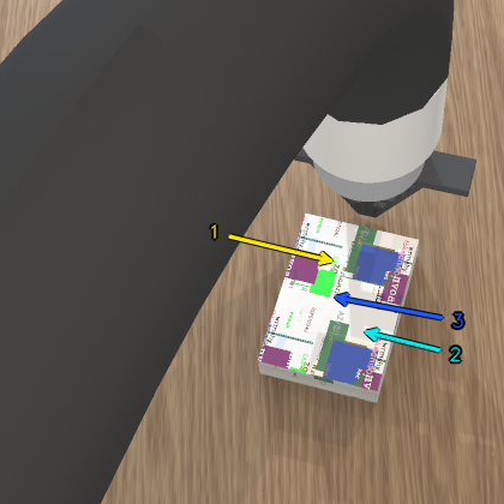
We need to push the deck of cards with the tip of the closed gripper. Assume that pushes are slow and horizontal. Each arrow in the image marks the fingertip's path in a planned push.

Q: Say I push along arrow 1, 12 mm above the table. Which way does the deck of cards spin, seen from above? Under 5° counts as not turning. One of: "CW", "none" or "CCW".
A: CW
